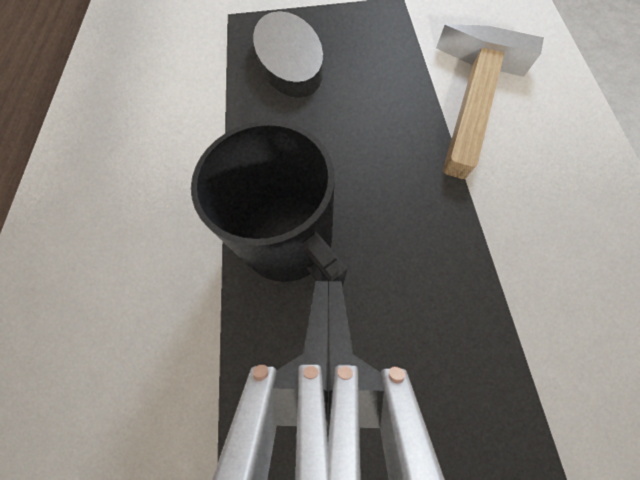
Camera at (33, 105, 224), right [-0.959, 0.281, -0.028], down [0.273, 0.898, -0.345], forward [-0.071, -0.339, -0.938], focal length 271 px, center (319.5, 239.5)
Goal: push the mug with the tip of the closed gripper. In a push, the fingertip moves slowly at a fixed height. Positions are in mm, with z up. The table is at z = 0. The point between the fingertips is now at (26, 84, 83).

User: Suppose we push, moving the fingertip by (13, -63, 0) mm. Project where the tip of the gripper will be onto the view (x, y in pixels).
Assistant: (275, 198)

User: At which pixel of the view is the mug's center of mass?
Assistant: (283, 223)

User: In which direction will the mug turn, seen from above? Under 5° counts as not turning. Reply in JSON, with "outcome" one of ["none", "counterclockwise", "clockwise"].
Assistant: {"outcome": "none"}
